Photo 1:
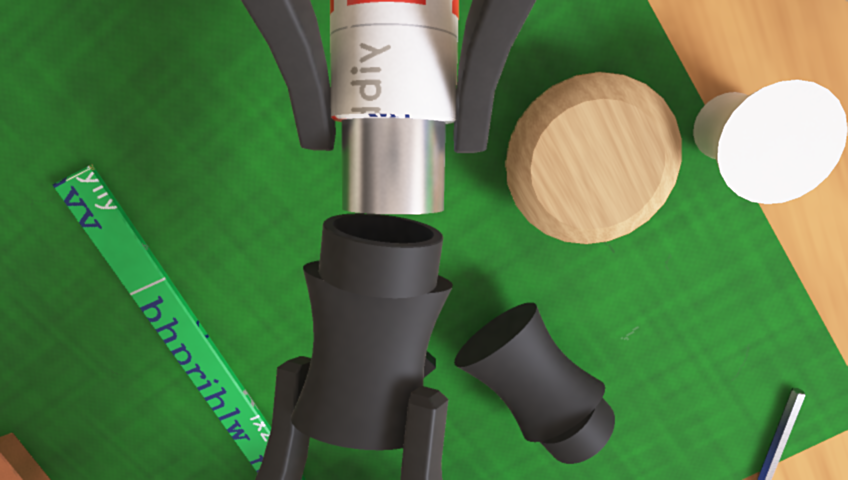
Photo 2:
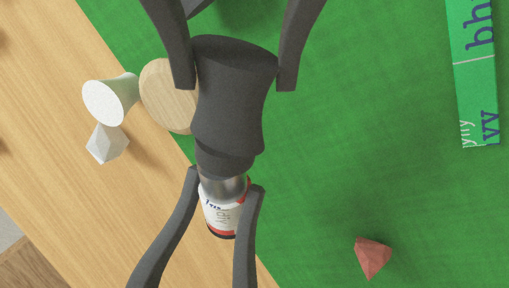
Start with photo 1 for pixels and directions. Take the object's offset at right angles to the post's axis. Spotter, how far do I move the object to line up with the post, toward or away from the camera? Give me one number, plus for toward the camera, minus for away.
+1 mm
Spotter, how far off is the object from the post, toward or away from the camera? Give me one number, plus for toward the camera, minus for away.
-1 mm
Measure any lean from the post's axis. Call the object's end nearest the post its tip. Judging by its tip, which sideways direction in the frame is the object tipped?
Right
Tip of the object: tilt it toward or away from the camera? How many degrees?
Away, 7.5°
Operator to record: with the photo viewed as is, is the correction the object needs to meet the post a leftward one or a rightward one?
Rightward
